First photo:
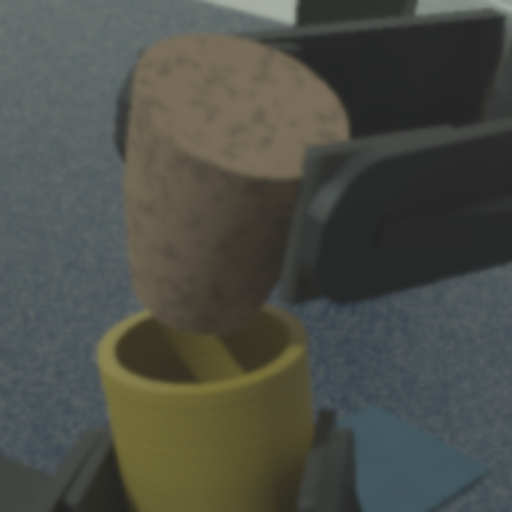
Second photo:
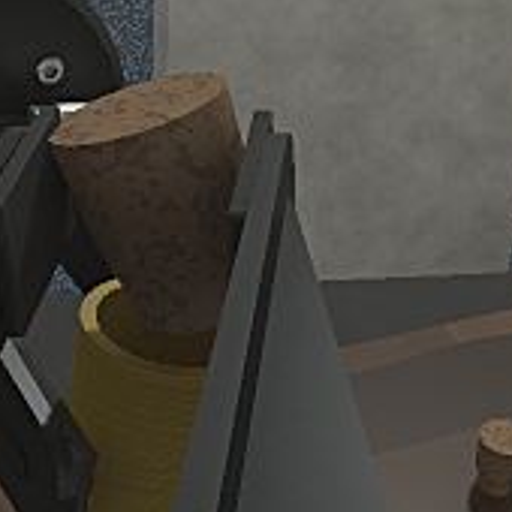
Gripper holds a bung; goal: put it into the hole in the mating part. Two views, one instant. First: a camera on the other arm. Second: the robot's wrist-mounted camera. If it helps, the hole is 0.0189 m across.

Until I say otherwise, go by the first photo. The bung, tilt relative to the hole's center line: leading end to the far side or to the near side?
Far side
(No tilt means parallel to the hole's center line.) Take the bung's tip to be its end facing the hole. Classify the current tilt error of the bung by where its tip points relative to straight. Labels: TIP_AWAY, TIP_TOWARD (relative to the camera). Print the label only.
TIP_AWAY
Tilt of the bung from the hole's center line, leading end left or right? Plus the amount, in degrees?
Left, 16 deg
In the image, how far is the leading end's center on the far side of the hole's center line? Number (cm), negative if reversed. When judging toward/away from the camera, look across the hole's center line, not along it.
0.37
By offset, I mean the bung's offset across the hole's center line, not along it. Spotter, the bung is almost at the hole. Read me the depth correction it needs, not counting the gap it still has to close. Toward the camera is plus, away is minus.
+3.7 mm
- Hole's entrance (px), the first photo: (203, 341)
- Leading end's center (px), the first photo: (197, 286)
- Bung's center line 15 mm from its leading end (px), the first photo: (225, 178)
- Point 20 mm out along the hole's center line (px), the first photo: (177, 155)
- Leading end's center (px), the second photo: (205, 301)
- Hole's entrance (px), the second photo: (177, 321)
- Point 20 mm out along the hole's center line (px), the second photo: (207, 166)
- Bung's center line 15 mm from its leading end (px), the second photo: (163, 182)
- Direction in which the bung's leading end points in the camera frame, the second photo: [0.25, 0.89, 0.38]
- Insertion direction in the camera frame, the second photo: [-0.22, 0.89, 0.40]
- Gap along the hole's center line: 0.47 cm
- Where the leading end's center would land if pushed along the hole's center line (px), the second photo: (198, 337)
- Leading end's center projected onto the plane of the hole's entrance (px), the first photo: (203, 326)
